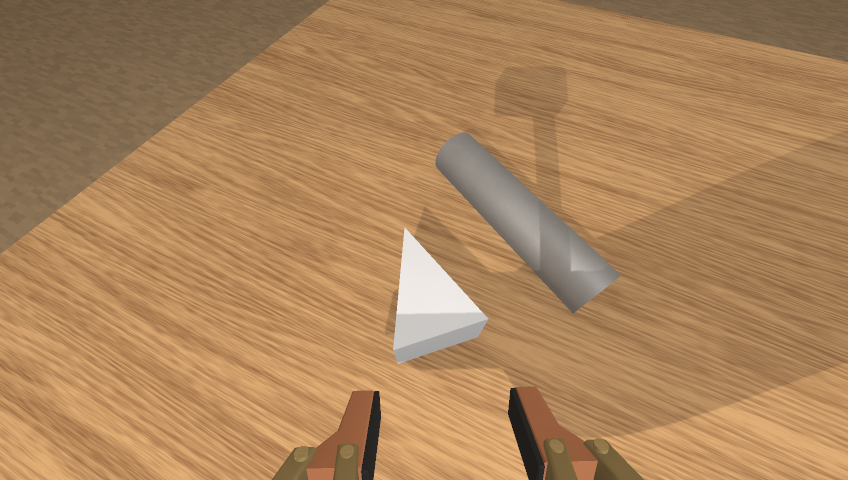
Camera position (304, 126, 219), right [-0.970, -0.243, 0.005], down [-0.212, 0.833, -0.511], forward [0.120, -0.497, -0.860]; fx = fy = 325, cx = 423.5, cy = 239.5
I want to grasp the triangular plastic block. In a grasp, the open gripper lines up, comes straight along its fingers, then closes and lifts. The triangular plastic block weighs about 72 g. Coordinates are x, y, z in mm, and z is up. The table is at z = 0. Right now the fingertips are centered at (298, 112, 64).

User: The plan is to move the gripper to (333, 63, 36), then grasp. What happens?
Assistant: A finger hits the triangular plastic block on the way in.
